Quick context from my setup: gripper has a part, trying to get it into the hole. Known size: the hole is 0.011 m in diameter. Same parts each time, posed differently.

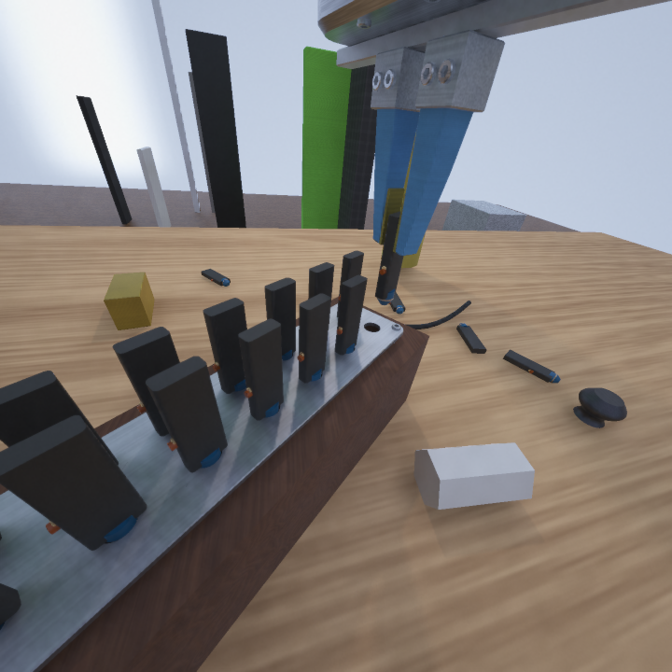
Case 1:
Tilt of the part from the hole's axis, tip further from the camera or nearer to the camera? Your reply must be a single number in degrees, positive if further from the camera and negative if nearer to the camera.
0
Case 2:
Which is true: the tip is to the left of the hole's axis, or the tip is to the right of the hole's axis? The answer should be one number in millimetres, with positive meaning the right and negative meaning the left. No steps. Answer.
4
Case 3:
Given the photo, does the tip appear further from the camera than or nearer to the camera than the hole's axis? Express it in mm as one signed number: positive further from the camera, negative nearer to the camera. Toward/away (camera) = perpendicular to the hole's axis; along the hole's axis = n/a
-7
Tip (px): (383, 303)
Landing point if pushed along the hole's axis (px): (376, 335)

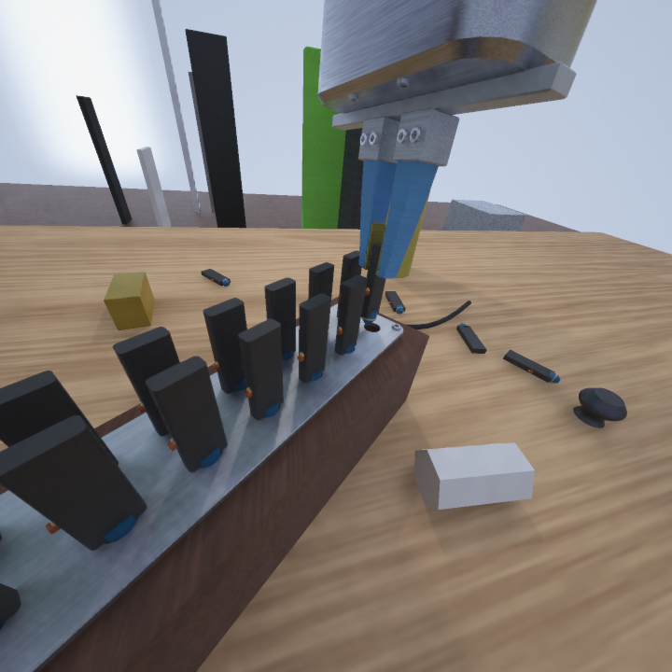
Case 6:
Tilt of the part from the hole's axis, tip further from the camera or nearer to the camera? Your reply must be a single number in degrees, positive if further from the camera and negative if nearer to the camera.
-8
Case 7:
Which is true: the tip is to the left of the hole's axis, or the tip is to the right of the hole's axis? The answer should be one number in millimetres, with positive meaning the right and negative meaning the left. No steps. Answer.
-3
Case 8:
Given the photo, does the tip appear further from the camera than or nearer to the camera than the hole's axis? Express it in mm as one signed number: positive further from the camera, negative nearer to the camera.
-3
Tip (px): (367, 322)
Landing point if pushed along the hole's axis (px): (366, 328)

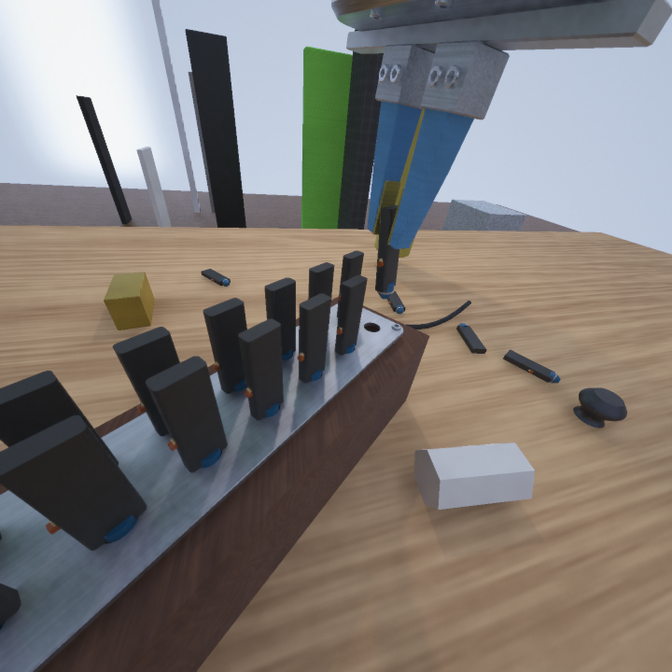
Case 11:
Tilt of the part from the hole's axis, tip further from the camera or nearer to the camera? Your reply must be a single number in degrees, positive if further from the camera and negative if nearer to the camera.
-4
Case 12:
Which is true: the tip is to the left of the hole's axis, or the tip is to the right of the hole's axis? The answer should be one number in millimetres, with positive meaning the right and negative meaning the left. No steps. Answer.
4
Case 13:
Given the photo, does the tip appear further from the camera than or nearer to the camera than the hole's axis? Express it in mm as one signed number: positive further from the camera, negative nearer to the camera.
-3
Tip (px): (384, 297)
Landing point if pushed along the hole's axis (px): (377, 330)

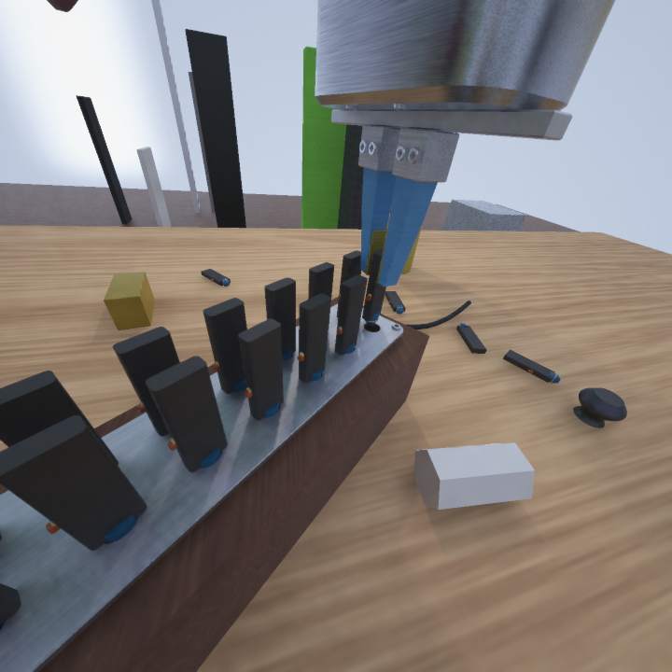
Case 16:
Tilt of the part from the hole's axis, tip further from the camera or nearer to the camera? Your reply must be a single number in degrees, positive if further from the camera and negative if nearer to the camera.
0
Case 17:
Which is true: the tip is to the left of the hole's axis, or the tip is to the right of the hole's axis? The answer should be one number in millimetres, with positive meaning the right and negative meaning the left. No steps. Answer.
-2
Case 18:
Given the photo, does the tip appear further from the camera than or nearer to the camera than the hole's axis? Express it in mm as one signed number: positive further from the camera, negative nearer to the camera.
4
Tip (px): (369, 323)
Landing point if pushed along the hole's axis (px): (369, 323)

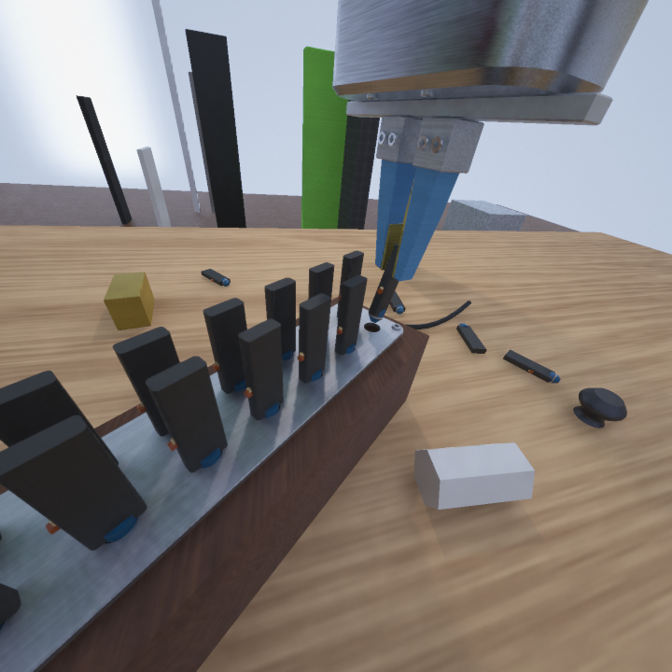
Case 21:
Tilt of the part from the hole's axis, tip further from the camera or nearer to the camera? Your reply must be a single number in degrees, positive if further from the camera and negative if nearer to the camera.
-9
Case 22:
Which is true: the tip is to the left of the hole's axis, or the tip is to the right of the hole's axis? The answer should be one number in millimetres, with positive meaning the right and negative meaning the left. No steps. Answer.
0
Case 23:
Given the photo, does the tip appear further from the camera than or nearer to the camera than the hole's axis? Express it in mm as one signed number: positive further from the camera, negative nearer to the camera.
0
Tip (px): (373, 321)
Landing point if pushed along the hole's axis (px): (372, 327)

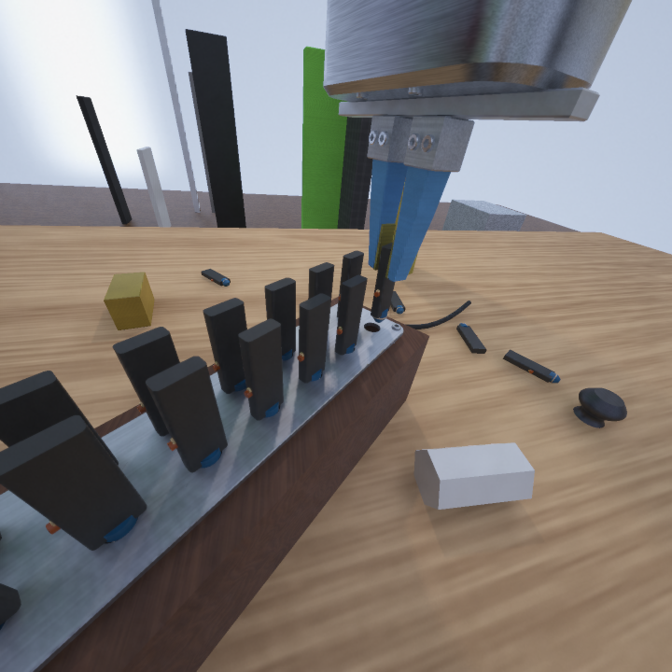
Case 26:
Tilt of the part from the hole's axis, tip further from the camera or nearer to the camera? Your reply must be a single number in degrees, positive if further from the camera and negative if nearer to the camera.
-2
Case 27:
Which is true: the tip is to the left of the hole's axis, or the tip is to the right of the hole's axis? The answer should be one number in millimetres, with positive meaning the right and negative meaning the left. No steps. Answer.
3
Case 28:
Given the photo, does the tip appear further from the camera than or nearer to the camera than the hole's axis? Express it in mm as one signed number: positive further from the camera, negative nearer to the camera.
2
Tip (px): (378, 321)
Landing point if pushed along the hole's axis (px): (377, 326)

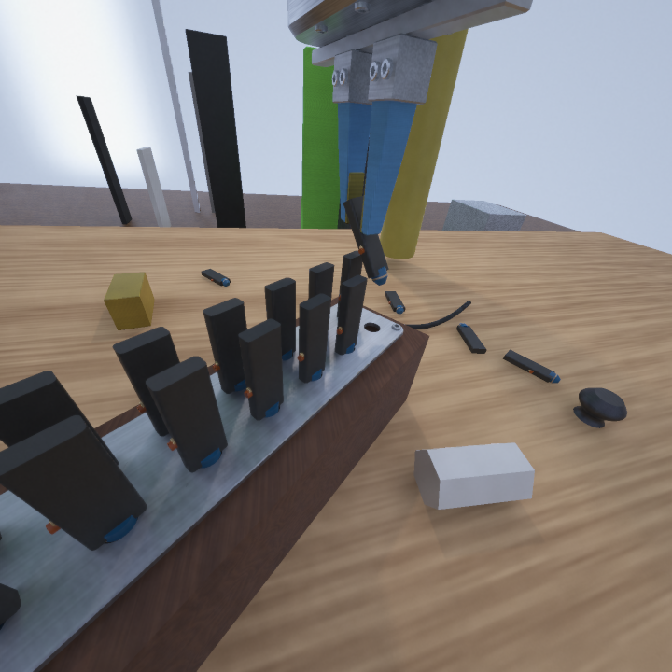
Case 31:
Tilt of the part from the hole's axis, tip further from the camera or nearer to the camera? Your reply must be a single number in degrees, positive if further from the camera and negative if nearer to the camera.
-14
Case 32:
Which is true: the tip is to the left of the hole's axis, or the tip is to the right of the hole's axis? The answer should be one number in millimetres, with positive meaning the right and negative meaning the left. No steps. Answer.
1
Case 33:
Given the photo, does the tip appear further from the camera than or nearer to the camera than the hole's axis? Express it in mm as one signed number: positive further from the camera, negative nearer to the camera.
2
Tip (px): (382, 284)
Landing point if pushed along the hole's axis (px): (373, 325)

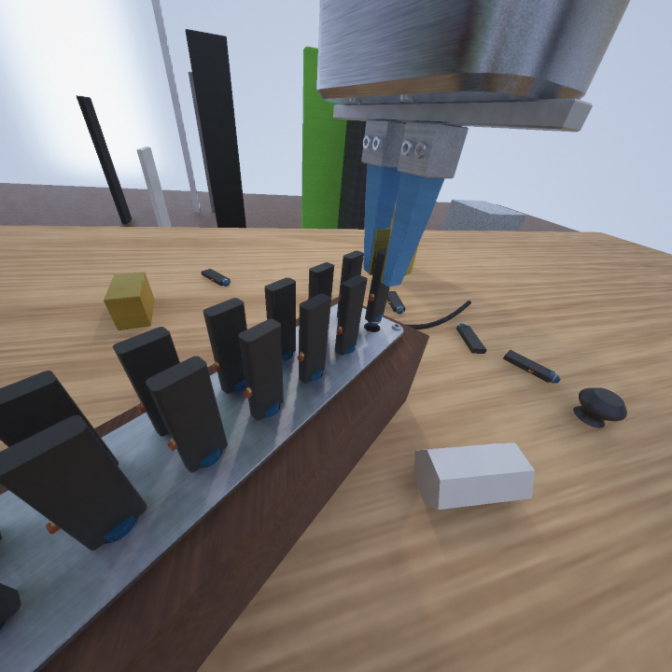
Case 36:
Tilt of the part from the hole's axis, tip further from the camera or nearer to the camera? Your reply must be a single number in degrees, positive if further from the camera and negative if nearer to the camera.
0
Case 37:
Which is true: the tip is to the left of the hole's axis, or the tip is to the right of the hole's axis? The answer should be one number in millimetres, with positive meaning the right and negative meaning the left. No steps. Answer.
0
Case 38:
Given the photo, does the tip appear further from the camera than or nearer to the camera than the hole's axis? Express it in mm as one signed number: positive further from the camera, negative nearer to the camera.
0
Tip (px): (372, 324)
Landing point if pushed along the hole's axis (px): (372, 327)
